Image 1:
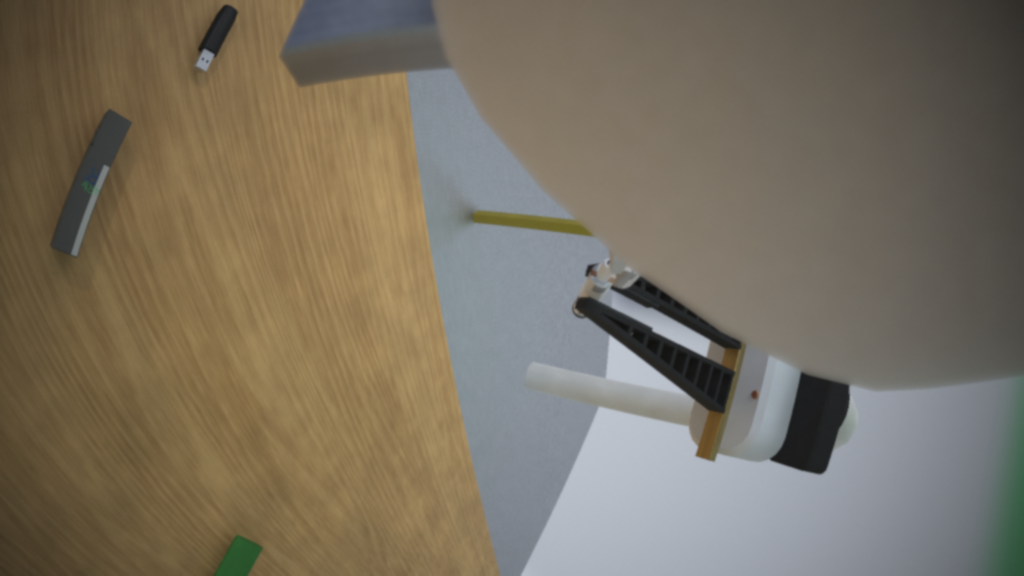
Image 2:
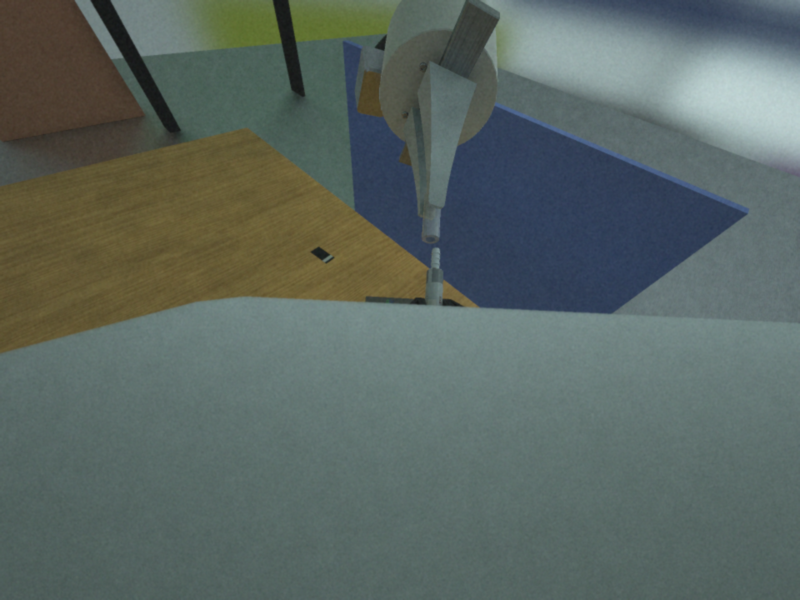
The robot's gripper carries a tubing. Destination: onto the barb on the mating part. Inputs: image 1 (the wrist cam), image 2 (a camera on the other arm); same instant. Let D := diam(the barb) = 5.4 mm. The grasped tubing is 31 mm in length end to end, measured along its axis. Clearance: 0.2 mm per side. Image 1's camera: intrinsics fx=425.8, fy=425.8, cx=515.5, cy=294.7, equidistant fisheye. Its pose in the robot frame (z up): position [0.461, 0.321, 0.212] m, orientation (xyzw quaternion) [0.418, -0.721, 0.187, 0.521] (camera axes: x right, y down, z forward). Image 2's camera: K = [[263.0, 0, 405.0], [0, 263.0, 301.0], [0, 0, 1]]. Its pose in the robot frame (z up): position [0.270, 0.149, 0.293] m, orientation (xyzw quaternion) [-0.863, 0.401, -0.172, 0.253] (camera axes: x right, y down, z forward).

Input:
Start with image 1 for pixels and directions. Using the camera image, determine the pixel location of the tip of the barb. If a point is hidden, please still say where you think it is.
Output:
(610, 263)
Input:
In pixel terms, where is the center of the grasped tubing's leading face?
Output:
(621, 273)
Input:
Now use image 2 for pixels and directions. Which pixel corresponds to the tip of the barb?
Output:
(435, 249)
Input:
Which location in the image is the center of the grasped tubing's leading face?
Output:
(430, 239)
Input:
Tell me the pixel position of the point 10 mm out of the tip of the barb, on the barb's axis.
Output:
(436, 234)
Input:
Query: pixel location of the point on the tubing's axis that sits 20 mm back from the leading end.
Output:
(432, 210)
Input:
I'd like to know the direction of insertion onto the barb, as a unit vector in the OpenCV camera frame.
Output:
[-0.07, 0.95, -0.29]
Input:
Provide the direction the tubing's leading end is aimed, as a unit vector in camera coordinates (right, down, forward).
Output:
[-0.07, 0.95, -0.29]
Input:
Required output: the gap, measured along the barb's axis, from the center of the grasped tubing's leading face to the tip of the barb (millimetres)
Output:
4.2 mm
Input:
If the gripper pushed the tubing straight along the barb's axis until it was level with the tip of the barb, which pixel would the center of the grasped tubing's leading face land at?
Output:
(430, 245)
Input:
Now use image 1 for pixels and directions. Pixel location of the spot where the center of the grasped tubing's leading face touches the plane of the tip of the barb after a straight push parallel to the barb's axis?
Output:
(618, 277)
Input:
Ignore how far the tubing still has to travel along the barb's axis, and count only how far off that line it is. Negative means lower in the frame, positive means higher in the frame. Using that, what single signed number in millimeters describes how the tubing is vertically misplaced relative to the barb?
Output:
-4.9 mm
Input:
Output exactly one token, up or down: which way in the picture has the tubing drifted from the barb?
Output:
down
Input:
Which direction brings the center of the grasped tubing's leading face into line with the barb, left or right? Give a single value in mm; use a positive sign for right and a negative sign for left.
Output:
-2.4
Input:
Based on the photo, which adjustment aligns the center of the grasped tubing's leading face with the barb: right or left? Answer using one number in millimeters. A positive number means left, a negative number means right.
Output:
2.4
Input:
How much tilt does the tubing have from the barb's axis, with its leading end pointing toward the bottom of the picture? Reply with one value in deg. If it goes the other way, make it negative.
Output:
0
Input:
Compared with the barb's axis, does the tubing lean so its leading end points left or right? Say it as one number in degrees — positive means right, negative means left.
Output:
0
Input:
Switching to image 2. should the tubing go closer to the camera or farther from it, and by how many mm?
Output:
farther from the camera, 4.2 mm
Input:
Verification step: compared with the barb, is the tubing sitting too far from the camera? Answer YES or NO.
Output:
NO
